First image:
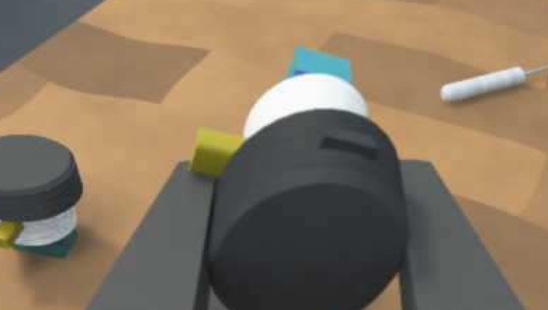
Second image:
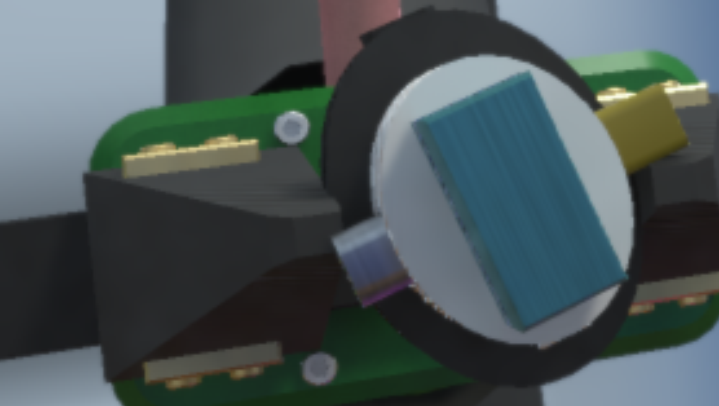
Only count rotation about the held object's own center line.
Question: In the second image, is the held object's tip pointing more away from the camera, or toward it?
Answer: Toward
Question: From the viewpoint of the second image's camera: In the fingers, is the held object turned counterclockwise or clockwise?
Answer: Counterclockwise
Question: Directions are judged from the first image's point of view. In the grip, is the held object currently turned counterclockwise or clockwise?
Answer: Clockwise
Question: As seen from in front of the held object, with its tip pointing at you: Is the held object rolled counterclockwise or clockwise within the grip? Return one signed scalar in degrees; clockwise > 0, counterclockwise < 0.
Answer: -18
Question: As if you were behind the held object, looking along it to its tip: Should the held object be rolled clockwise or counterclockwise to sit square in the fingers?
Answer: Counterclockwise
